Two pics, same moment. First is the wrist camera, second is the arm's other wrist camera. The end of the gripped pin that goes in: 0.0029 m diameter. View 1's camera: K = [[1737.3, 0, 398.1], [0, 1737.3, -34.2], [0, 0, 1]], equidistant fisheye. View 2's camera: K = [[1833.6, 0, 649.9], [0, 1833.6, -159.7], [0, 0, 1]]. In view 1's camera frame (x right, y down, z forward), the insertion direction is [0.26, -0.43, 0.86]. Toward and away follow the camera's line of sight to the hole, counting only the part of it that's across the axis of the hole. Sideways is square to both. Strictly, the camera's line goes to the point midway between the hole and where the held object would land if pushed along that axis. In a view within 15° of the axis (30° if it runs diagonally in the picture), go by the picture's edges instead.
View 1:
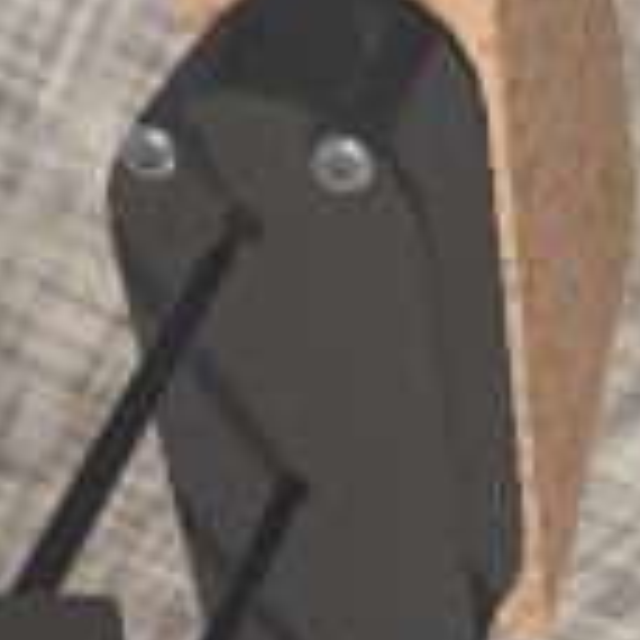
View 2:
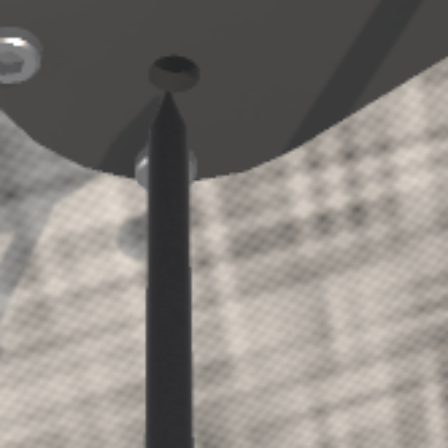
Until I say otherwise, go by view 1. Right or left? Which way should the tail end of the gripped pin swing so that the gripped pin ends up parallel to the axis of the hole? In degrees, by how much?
2 deg left
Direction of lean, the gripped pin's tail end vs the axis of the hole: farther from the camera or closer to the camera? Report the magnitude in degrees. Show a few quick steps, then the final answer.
If it were straight, the gripped pin would be seen about 40° from end-on
It's seen about 44° from end-on
Its tail end leans 44 - 40 = 4° farther from the camera, so its tip points closer to the camera
Answer: 4 deg farther
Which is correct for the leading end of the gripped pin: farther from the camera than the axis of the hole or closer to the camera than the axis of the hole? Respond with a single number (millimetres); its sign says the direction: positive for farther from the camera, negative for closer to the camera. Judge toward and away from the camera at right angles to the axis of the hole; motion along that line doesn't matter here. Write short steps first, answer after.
View 1: tip at (234, 230), hole at (242, 225)
View 2: tip at (168, 93), hole at (174, 74)
Let g be the gap along the axis, d the offset away from view 1's camera, and s the offset to the right in view 1
s ≈ -0.4 mm
In view 1 it looks 0.7 mm out along the axis: 0.64 g + 0.76 d = 0.7
In view 2 it looks -0.3 mm across the axis (right is positive): 0.98 d - 0.2 s = -0.3
Solving: g = 1.6 mm, d = -0.4 mm
Answer: -0.4
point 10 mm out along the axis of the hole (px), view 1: (198, 297)
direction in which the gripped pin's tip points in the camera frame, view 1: [0.27, -0.49, 0.83]
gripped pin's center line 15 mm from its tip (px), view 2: (168, 245)
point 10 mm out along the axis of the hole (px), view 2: (166, 175)
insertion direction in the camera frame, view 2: [-0.15, -0.61, 0.78]
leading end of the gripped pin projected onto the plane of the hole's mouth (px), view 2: (169, 78)
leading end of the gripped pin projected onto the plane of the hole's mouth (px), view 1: (240, 219)
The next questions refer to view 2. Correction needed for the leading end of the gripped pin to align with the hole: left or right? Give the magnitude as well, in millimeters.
0.3 mm right
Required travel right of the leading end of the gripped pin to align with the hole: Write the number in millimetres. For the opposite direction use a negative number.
0.3
